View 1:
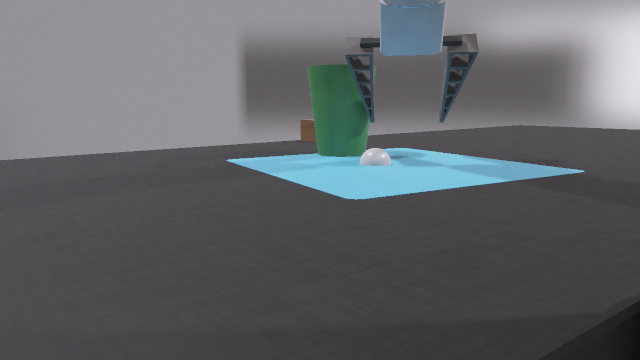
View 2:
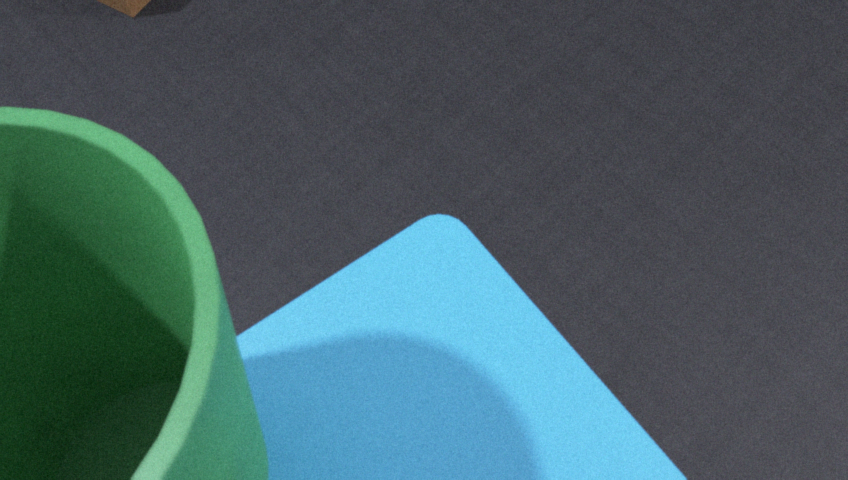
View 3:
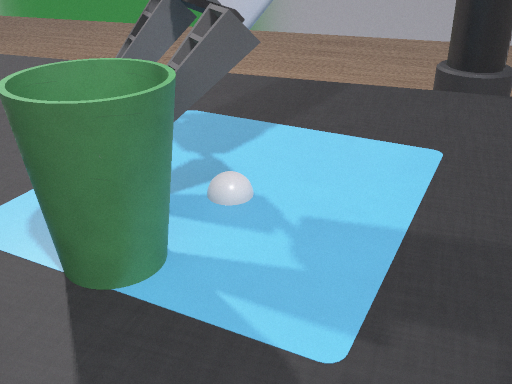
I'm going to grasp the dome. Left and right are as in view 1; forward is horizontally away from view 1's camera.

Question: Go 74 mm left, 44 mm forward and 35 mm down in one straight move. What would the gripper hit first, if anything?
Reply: The cup
